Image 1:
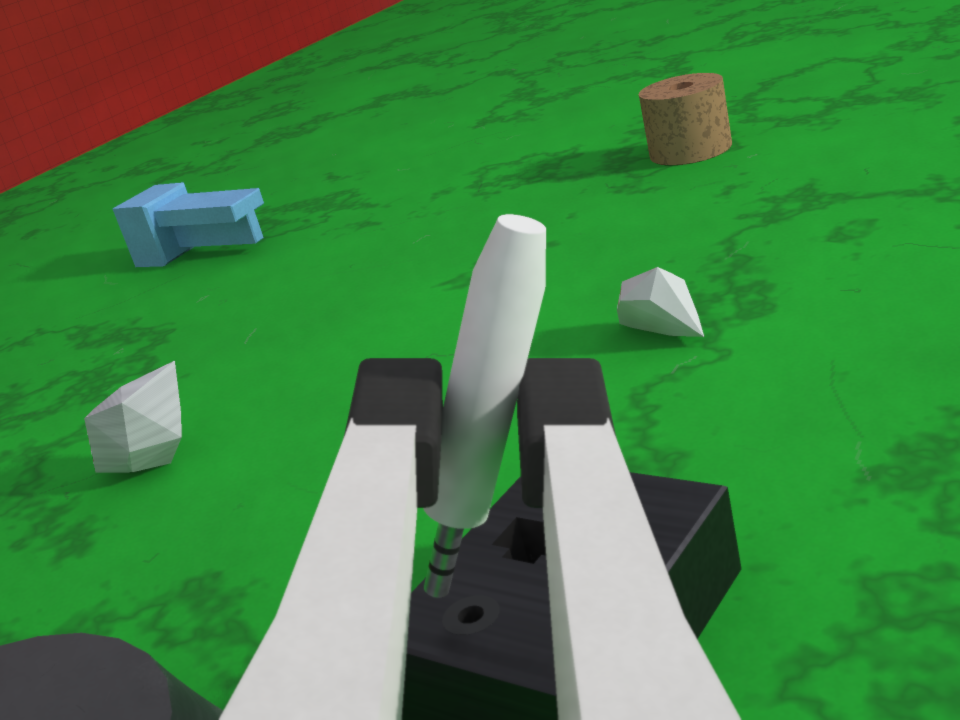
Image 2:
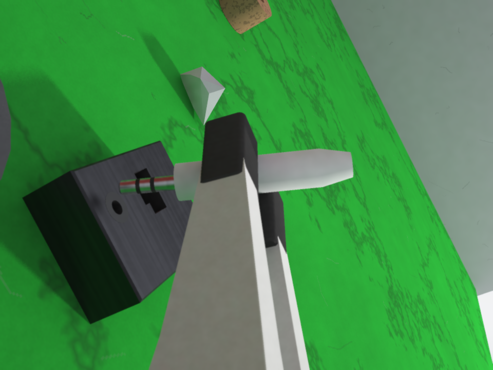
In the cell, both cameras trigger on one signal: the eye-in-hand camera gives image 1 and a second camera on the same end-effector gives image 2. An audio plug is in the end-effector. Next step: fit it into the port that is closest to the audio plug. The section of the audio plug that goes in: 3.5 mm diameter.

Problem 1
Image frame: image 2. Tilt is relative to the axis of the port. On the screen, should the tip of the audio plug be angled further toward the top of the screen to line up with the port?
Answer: No
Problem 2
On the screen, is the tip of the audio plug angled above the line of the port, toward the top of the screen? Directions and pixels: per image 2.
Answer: Yes
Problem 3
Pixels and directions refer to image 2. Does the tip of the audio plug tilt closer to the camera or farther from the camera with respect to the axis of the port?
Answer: Closer
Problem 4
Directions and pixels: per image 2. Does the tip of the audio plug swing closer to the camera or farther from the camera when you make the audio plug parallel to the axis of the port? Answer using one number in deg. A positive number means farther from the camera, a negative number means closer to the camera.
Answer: 14
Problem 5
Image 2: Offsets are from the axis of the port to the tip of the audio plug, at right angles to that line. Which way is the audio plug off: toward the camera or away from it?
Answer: Toward the camera, 1.5 mm.
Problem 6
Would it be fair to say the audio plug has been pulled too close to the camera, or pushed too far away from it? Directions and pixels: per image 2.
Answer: pulled
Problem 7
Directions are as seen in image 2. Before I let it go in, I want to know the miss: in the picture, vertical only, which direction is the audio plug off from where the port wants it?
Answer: Up
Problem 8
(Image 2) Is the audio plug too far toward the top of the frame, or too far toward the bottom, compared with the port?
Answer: Too far toward the top
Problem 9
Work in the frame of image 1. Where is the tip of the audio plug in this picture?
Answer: [435, 592]
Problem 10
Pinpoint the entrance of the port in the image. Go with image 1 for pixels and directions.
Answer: [470, 614]
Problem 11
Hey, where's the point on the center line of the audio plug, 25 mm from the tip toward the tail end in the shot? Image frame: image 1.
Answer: [471, 437]
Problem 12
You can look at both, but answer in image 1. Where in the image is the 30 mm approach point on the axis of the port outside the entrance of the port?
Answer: [415, 430]
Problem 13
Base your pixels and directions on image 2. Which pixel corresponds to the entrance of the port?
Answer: [117, 207]
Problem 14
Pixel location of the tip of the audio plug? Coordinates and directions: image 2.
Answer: [120, 188]
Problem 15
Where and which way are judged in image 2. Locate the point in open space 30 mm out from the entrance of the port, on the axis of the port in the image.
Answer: [218, 155]
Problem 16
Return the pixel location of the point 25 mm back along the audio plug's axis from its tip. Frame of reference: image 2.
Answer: [224, 177]
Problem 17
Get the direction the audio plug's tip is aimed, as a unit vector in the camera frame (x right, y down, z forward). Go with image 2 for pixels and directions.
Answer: [-0.99, 0.10, 0.09]
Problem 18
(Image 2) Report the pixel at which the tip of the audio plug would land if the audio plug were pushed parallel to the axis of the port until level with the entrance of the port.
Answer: [106, 195]
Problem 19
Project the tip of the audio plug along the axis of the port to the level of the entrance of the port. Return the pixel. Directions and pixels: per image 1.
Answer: [443, 616]
